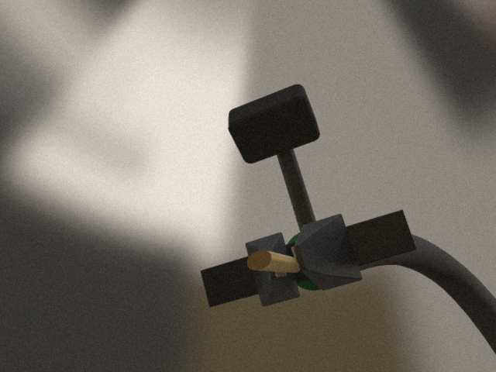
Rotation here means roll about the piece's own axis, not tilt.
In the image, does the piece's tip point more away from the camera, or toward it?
toward
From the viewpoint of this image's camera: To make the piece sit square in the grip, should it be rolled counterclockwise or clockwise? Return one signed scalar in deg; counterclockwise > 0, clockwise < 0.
-9
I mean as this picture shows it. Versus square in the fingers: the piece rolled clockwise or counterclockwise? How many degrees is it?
counterclockwise, 9°
